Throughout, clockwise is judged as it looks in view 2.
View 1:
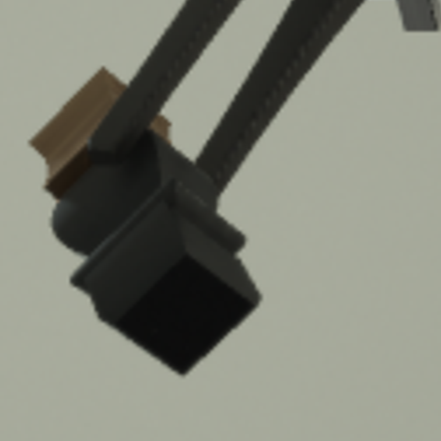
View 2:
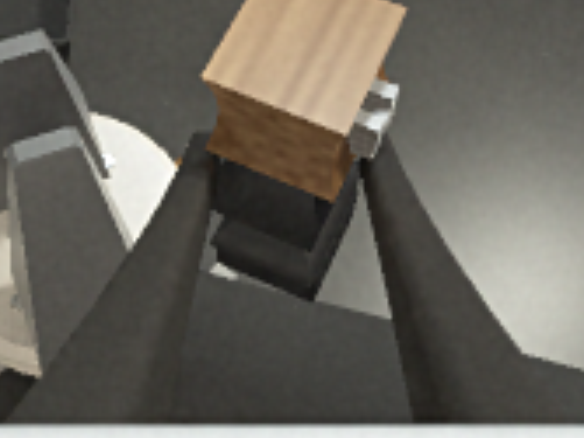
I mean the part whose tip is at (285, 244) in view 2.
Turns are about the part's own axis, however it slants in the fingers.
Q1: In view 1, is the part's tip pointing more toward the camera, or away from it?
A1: toward

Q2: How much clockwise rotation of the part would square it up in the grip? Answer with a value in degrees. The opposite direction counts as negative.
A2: -24

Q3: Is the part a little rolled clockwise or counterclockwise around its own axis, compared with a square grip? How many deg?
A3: 24 degrees clockwise
